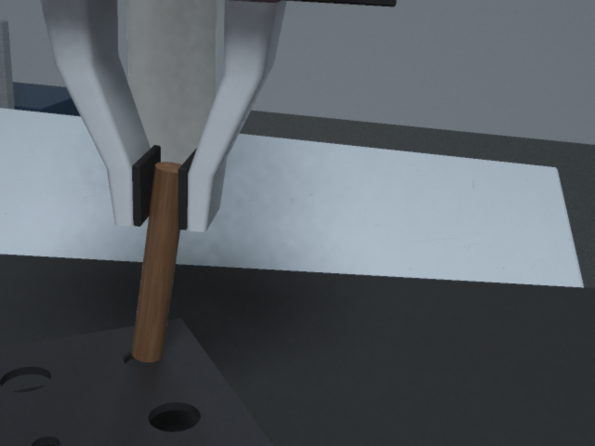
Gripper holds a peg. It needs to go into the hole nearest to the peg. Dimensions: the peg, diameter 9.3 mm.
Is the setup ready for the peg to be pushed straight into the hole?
No. Swing the peg's rear end 7 deg left, pivoting on its tip. Move the peg 1.8 mm left and 0.8 mm toward the camera. Then guide it straight in.
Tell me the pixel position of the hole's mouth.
(141, 358)
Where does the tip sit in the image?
(147, 354)
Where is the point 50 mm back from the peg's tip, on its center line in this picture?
(167, 200)
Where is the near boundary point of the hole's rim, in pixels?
(141, 366)
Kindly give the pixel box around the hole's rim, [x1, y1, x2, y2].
[124, 350, 157, 366]
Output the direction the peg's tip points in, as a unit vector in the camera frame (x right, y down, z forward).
[-0.18, 0.92, 0.34]
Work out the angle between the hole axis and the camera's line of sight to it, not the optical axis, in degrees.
60 deg
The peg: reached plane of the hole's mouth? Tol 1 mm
yes
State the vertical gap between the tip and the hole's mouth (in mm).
0.8 mm
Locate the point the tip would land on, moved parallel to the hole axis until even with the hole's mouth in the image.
(147, 356)
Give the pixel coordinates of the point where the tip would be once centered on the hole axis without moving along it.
(141, 355)
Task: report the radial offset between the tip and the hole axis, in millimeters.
2.0 mm
